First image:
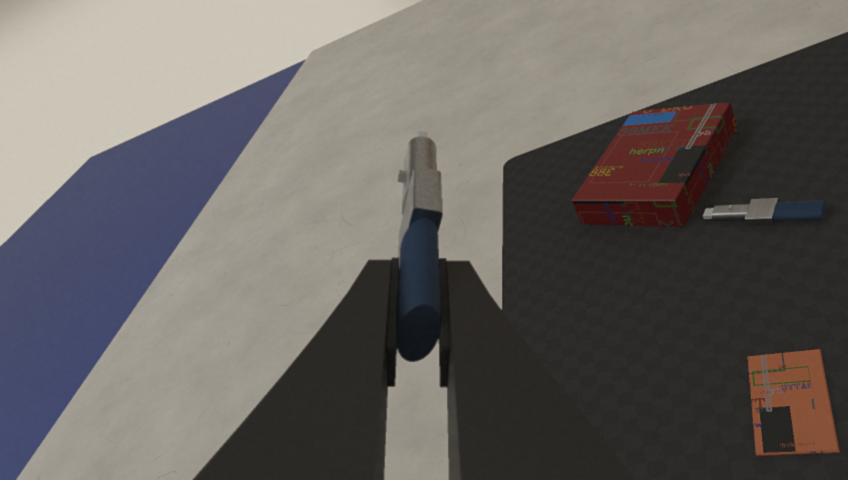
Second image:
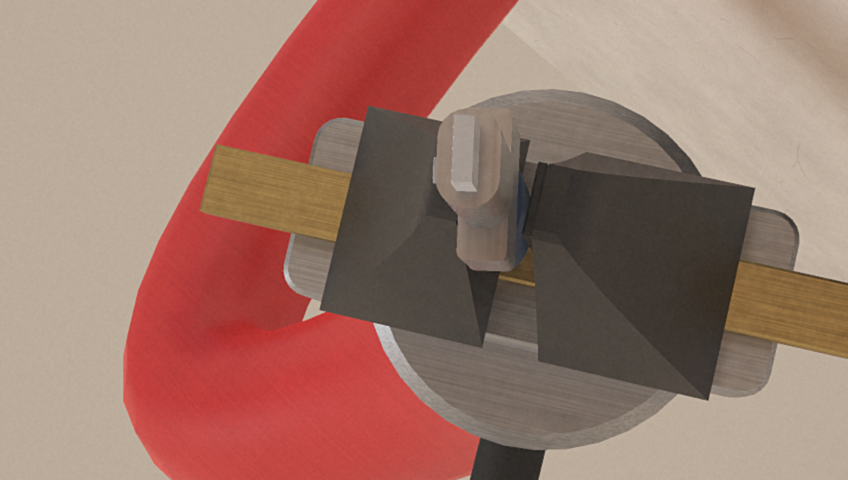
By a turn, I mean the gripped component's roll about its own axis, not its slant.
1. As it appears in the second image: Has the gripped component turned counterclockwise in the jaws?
Yes

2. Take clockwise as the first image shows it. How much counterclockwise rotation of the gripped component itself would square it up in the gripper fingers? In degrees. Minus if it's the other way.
10.6
